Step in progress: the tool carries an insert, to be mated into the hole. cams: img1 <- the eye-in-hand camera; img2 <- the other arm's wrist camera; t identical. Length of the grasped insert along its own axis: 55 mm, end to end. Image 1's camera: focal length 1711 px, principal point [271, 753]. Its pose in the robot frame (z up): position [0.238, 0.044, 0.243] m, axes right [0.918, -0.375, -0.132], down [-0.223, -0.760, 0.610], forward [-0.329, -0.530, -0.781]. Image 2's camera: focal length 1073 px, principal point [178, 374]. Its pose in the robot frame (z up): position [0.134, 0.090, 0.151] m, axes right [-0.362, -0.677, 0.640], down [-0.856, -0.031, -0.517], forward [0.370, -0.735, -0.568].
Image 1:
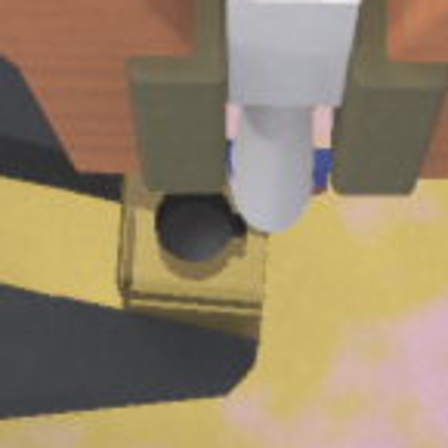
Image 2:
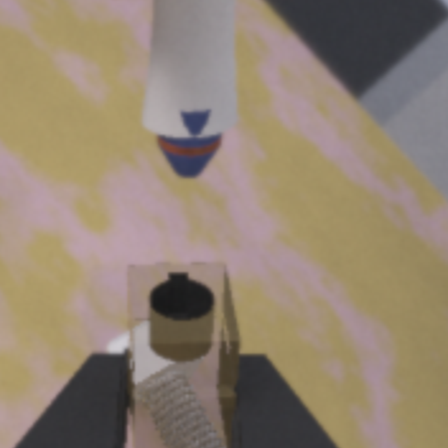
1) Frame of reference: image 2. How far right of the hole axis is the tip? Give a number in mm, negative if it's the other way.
0.2
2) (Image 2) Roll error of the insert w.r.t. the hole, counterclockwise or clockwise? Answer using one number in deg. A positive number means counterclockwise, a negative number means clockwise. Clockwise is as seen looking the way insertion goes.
4
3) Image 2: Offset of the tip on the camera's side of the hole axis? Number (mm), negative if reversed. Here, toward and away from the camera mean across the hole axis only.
-7.0
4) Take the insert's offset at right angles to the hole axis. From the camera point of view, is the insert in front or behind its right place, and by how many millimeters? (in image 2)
Behind, 7.0 mm
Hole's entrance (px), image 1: [194, 222]
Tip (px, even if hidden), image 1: [269, 195]
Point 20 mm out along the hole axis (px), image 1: [190, 149]
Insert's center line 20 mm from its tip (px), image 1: [276, 111]
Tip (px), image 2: [188, 170]
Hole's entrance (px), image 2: [181, 299]
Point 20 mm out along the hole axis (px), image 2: [186, 150]
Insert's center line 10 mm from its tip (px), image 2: [190, 90]
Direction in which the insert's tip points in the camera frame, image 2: [-0.02, 0.72, 0.69]
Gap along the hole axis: 13.0 mm
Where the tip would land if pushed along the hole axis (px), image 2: [184, 262]
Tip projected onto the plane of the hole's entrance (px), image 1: [266, 238]
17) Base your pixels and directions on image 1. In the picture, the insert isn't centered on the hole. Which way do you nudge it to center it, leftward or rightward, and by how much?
Leftward, 6.9 mm
